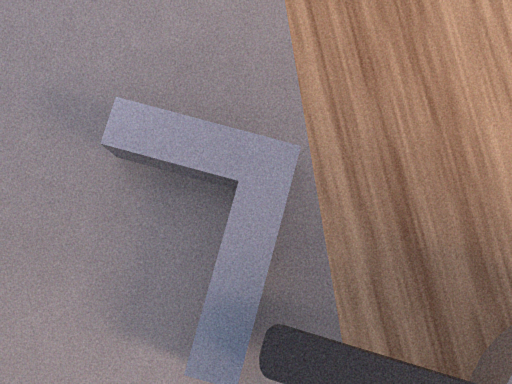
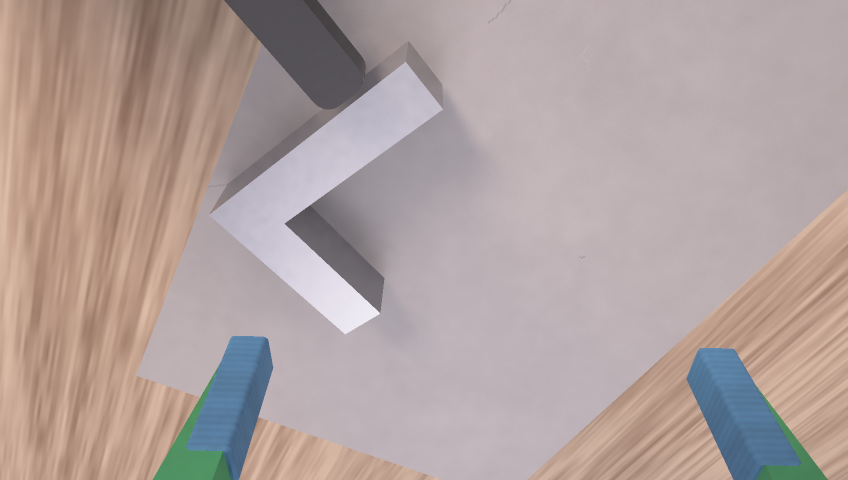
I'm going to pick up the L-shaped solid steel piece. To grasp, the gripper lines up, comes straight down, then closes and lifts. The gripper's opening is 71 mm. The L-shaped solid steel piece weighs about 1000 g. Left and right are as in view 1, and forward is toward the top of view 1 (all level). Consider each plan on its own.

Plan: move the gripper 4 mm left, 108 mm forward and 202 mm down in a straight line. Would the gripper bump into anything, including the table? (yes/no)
yes

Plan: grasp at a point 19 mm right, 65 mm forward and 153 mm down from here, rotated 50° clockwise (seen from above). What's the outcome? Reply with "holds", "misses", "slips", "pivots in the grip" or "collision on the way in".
misses

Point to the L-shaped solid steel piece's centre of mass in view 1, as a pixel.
(220, 214)

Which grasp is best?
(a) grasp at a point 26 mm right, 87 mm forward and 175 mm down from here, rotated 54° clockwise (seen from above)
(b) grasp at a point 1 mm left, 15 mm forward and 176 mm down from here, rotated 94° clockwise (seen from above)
(a)

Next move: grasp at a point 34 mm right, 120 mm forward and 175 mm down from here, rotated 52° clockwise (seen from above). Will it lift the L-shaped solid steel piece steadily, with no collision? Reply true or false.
false

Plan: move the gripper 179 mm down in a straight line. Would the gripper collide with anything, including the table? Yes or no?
Yes

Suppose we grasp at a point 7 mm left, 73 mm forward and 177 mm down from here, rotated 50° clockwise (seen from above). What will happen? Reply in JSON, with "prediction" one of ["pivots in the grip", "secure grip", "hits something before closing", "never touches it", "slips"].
{"prediction": "hits something before closing"}

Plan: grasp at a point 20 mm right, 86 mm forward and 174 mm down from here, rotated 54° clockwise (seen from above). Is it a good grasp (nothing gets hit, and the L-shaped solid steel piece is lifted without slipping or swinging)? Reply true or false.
true
